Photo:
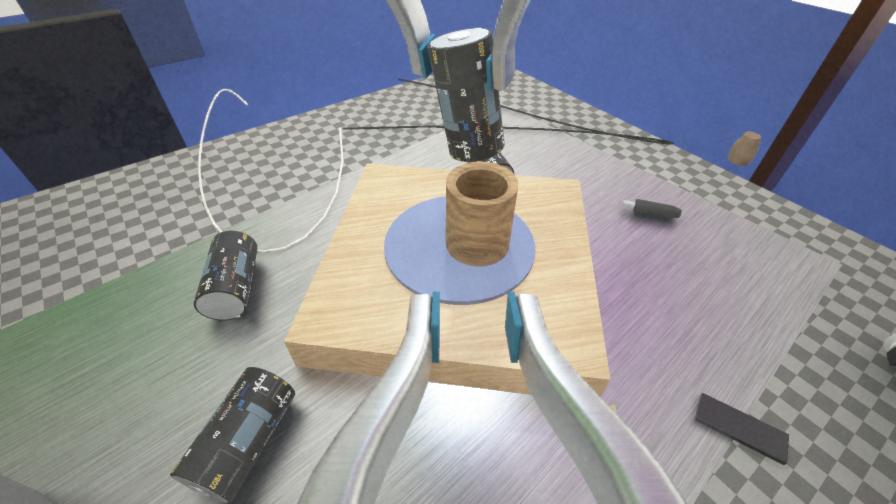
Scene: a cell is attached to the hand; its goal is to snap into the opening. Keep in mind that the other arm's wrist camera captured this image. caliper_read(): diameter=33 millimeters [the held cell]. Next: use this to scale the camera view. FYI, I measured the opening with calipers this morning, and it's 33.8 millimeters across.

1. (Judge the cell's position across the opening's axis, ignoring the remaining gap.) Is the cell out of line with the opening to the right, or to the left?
left
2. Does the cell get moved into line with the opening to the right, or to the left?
right
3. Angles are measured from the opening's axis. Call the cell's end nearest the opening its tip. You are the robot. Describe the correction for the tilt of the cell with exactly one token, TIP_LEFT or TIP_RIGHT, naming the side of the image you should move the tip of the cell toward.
TIP_LEFT
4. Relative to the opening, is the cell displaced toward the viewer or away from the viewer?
Toward the viewer
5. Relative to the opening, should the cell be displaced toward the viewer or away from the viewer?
Away from the viewer
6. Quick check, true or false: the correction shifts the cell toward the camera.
False
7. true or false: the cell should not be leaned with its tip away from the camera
false
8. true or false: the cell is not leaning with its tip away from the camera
true
